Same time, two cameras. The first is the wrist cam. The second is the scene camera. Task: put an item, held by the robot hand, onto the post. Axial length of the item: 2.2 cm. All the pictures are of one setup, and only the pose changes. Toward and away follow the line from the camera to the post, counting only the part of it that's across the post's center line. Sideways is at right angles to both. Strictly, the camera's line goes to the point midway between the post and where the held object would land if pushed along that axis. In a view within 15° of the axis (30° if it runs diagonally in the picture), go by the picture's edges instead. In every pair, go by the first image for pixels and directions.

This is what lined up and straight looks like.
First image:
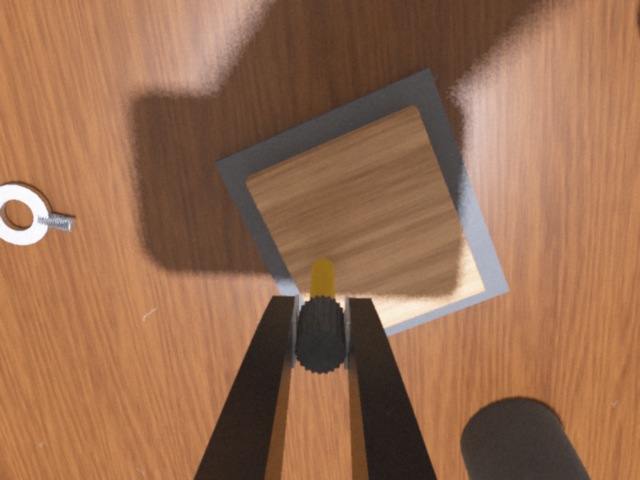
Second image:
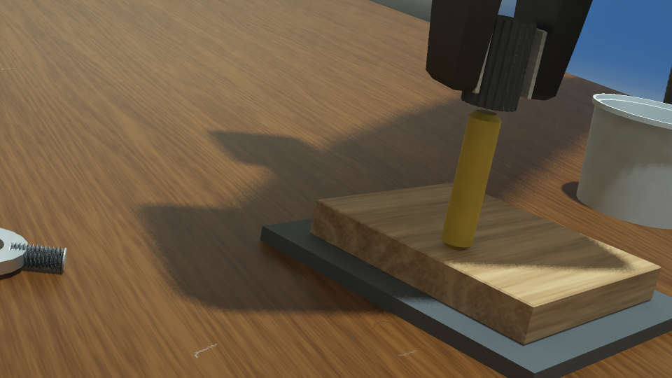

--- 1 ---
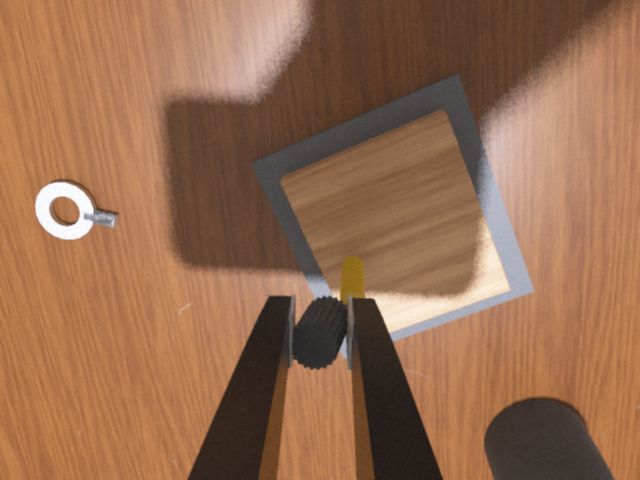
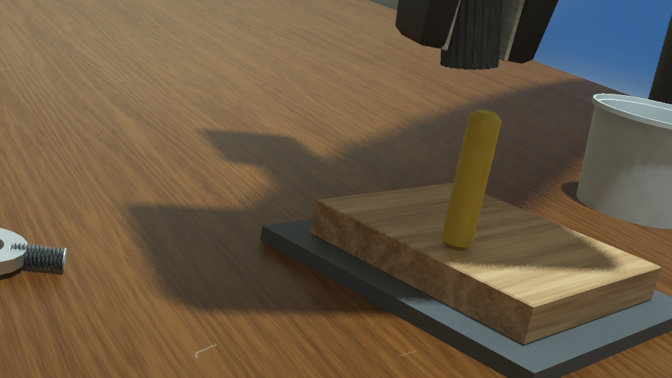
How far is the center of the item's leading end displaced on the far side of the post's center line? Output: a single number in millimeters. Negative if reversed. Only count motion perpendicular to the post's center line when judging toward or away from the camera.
-0.8
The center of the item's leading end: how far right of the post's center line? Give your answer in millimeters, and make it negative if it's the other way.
-7.5
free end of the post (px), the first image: (352, 305)
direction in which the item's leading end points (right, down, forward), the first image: [0.21, -0.25, 0.95]
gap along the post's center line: 11.4 mm

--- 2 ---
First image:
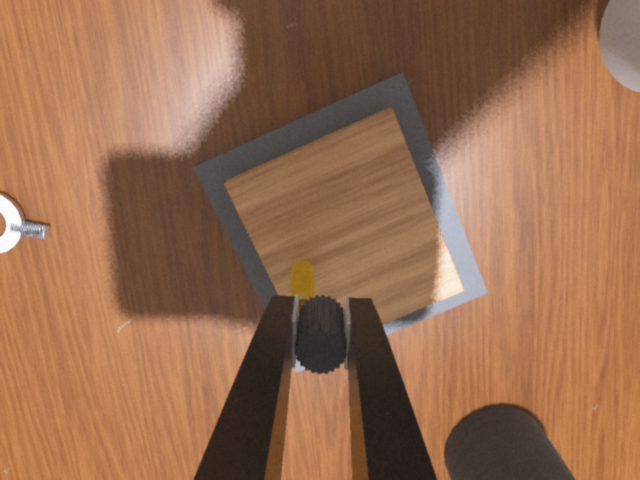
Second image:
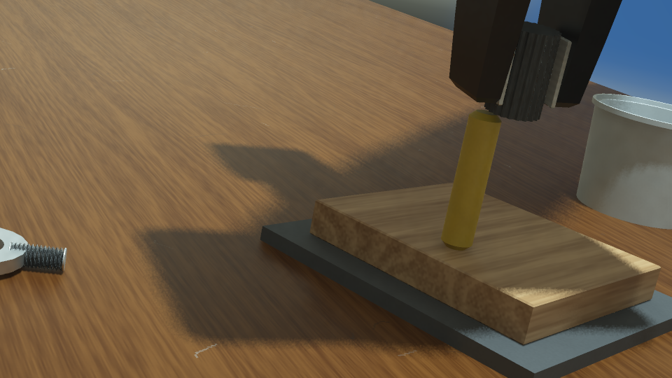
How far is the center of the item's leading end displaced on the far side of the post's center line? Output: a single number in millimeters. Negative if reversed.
2.8
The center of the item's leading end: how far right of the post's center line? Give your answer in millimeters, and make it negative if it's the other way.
5.7
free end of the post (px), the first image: (303, 306)
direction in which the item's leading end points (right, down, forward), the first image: [0.02, -0.34, 0.94]
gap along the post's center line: 1.3 mm

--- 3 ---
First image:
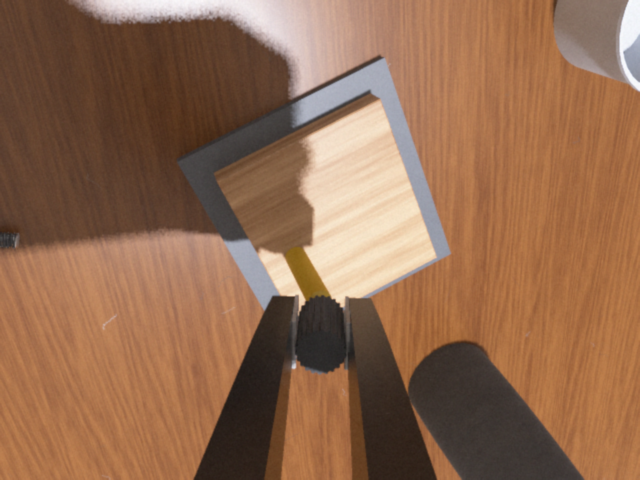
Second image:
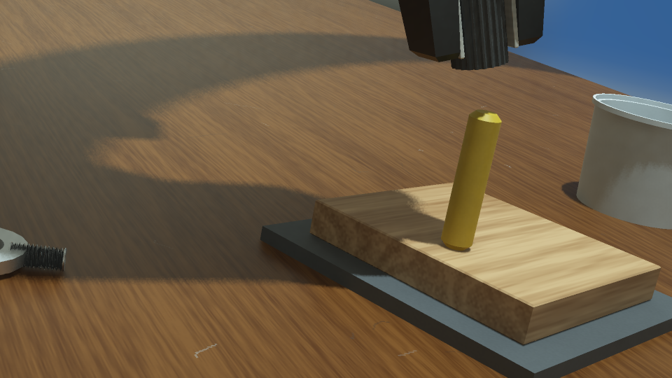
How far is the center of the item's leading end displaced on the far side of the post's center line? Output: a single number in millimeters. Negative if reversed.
-4.3
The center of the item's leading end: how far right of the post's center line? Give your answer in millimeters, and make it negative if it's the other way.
-1.6
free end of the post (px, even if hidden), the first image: (321, 303)
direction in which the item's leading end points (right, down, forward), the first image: [0.02, -0.34, 0.94]
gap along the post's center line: 11.7 mm

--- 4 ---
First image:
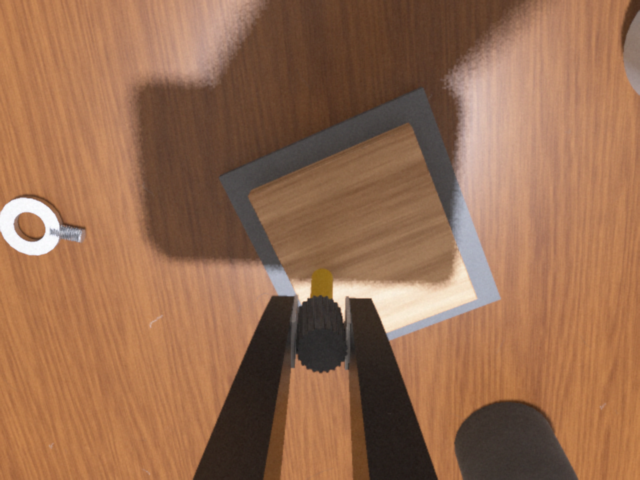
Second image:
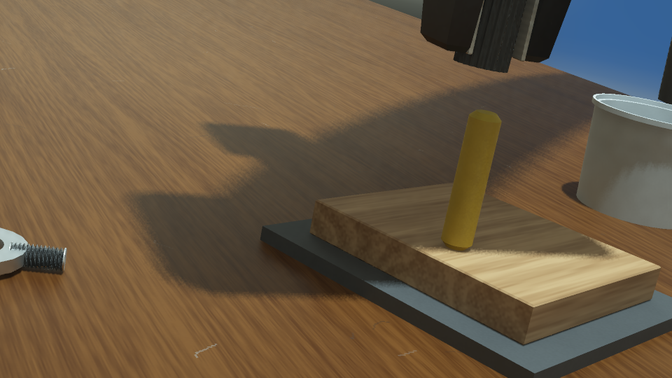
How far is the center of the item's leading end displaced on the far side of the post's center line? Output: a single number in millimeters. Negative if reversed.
-7.6
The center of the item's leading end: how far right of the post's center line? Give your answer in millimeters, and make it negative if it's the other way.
-0.5
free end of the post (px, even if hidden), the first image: (320, 321)
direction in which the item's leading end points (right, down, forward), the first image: [-0.03, -0.32, 0.95]
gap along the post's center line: 10.5 mm

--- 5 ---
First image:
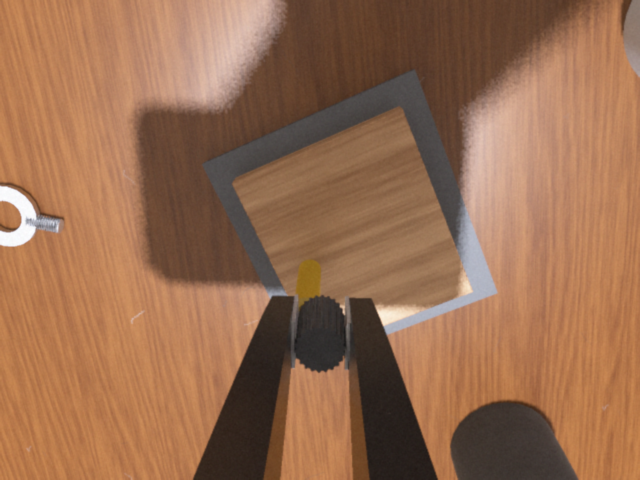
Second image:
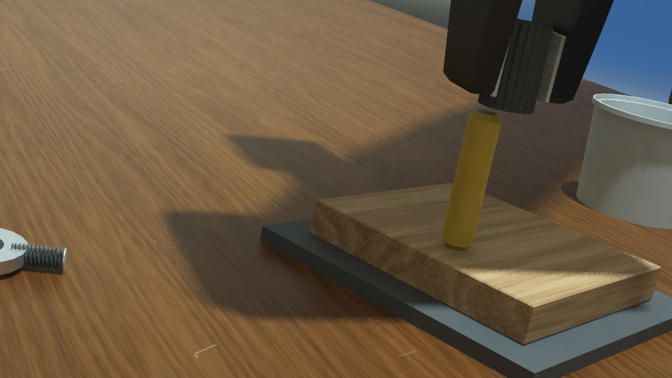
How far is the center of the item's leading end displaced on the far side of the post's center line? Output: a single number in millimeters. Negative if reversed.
0.3
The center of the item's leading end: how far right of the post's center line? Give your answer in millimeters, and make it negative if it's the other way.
4.9
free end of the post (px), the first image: (306, 311)
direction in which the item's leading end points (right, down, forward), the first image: [0.02, -0.30, 0.95]
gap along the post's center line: 2.0 mm
